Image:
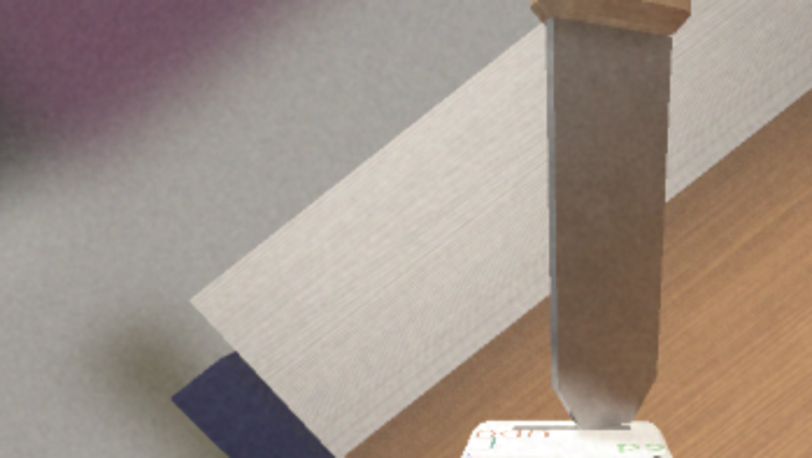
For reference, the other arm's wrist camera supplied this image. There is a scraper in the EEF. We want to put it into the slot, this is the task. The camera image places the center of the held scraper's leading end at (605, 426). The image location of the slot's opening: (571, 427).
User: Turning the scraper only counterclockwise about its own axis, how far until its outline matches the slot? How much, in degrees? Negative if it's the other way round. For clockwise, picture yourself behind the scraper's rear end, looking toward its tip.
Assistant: -29

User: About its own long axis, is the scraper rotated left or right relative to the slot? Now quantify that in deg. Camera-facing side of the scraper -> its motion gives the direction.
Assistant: 29° right

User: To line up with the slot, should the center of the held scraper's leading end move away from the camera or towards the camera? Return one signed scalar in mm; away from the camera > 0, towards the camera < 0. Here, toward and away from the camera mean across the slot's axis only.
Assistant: -1

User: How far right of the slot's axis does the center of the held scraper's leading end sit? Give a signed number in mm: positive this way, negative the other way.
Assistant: 6

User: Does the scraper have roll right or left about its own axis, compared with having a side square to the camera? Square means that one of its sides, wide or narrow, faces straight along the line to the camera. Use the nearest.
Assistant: Right

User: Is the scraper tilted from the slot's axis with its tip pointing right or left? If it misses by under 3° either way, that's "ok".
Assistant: ok

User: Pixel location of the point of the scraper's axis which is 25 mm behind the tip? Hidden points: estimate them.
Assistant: (607, 276)

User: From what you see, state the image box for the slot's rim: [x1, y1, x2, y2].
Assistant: [511, 425, 631, 430]

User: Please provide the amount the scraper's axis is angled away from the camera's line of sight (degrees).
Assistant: 76

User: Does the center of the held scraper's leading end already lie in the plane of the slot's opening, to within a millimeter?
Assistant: Yes

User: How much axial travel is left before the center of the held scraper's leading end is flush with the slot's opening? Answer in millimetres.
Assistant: 0 mm

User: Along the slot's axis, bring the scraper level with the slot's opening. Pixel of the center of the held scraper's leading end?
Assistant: (605, 427)
